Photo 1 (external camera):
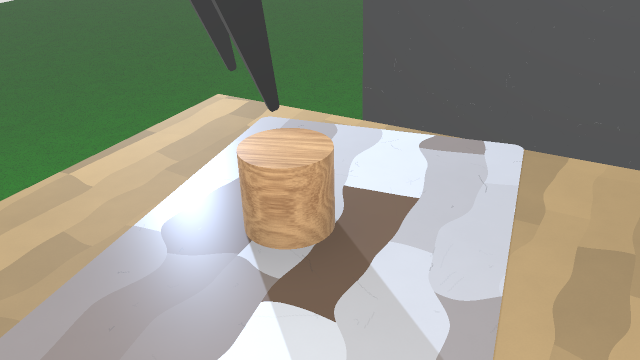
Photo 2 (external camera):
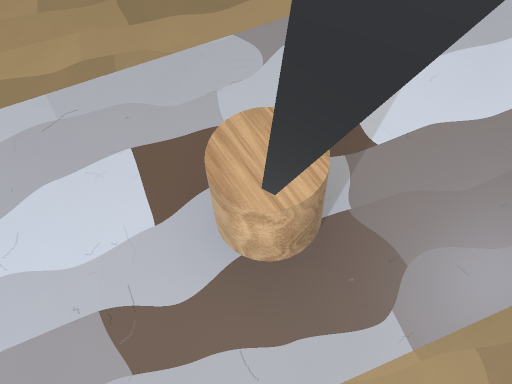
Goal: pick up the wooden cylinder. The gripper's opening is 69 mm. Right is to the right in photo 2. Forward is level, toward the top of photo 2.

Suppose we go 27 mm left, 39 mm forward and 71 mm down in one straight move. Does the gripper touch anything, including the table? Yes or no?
Yes
